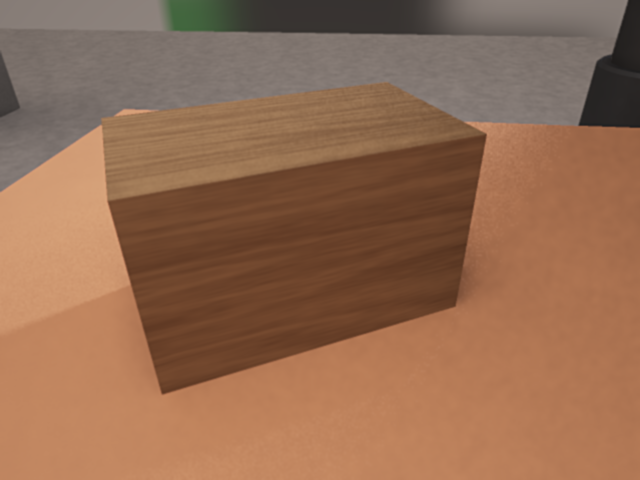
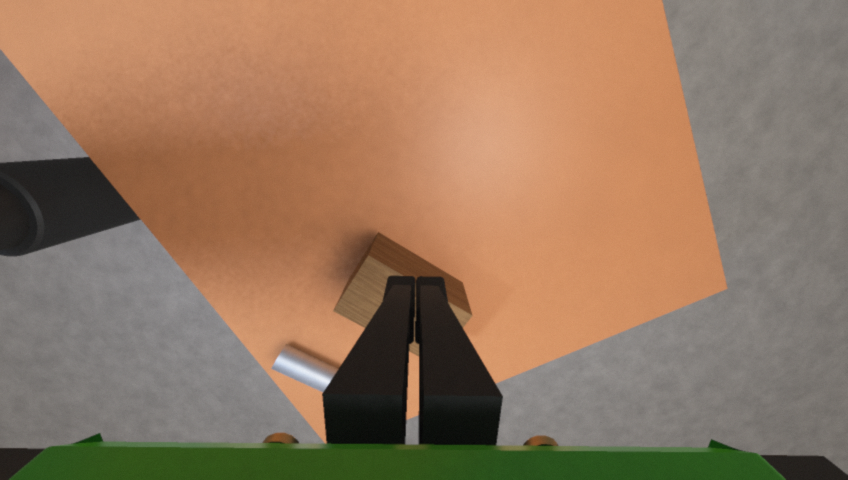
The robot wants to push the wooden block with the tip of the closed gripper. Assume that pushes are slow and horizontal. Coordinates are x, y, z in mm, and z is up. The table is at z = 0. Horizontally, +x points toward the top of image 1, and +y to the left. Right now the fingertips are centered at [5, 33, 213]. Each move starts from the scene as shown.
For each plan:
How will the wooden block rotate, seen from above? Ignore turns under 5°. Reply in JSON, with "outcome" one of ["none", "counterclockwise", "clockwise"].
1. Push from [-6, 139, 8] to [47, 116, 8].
{"outcome": "clockwise"}
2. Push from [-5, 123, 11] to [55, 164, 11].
{"outcome": "clockwise"}
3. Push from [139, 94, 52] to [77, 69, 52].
{"outcome": "clockwise"}
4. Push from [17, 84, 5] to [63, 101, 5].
{"outcome": "none"}
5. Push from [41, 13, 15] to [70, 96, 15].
{"outcome": "counterclockwise"}
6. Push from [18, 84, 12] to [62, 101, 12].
{"outcome": "none"}
